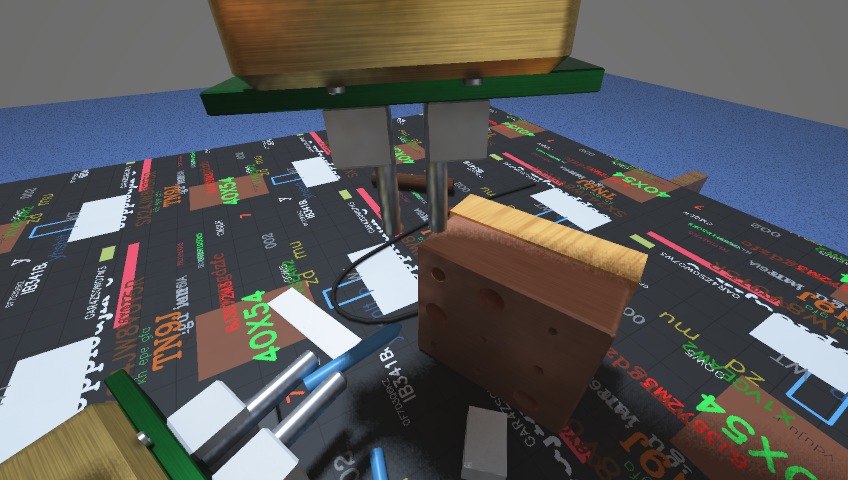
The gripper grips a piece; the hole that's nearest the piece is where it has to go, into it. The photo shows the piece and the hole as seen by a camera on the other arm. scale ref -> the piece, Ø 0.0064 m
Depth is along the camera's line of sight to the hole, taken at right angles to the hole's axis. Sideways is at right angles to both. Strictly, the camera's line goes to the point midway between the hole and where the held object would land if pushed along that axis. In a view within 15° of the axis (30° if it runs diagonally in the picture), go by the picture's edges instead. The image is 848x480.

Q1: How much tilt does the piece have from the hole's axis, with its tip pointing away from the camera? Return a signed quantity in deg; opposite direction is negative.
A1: -16.4
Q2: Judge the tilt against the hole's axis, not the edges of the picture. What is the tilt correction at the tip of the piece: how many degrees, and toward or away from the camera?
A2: 16.4° away from the camera
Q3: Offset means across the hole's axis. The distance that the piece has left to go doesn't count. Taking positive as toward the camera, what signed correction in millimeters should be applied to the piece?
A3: +8.1 mm
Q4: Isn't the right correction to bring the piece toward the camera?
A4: Yes
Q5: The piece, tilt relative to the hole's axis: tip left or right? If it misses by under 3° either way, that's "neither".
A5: right
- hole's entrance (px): (438, 274)
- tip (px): (401, 325)
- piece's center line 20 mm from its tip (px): (360, 351)
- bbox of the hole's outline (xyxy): [431, 267, 444, 281]
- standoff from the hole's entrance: 27.6 mm
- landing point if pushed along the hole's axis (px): (436, 288)
